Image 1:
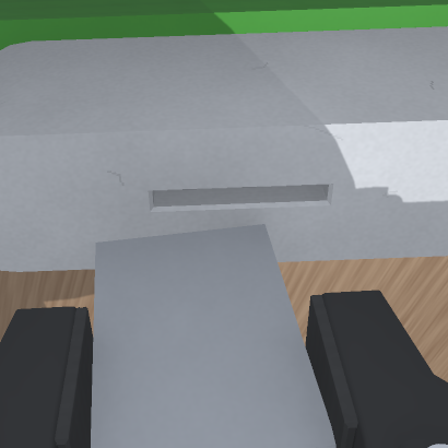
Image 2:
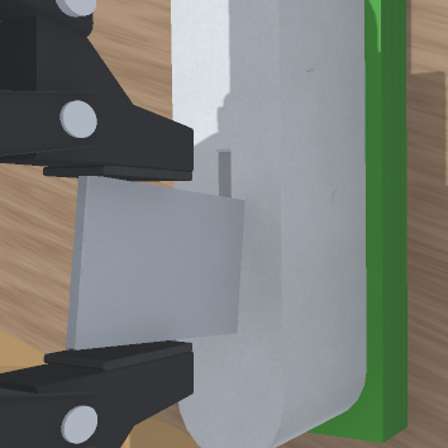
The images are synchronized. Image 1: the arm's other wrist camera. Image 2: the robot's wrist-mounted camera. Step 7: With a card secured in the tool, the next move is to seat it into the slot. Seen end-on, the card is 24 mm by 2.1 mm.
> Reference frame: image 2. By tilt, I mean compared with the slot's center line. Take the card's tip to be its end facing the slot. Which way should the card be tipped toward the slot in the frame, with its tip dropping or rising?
rising
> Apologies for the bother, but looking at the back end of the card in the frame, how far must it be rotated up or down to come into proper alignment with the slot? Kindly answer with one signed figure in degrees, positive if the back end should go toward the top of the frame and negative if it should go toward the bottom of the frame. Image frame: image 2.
-6°
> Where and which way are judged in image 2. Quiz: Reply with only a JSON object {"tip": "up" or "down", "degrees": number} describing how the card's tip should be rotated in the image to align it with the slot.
{"tip": "up", "degrees": 6}
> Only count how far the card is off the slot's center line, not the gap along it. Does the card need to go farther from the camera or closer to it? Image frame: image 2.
Farther from the camera, by 4.3 mm.
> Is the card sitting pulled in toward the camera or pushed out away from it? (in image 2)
Pulled in toward the camera, 4.3 mm.
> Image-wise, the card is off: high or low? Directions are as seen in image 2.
Low
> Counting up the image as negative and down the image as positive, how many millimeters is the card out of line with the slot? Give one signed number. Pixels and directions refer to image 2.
+8.9 mm
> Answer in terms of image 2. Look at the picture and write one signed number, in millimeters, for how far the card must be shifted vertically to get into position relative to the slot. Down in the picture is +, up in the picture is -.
-8.9 mm
